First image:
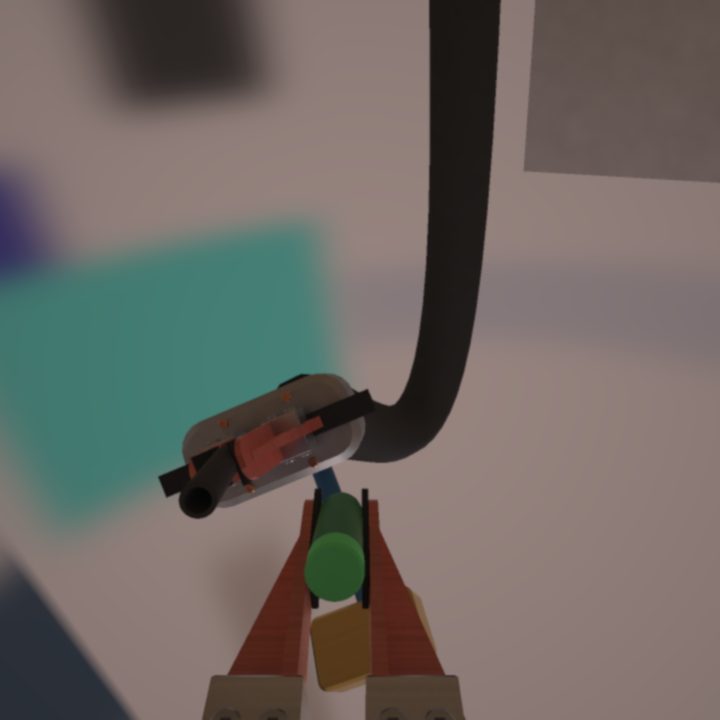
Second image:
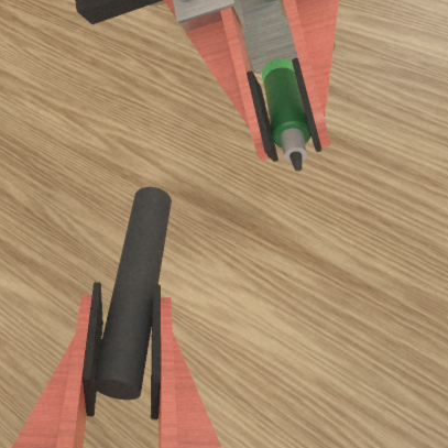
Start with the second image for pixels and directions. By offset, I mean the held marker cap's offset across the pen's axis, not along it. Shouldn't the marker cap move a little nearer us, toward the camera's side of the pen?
Yes
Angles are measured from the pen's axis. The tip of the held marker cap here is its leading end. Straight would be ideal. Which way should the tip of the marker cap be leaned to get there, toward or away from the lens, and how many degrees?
Away from the lens, 3°
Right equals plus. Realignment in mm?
39.7 mm
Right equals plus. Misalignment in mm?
-39.7 mm
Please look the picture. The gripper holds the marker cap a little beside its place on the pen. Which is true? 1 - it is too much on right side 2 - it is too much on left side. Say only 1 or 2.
2
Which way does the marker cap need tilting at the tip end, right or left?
Left
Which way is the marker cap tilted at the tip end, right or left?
Right
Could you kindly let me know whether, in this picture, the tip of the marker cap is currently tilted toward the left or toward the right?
The tip is tilted toward the right.
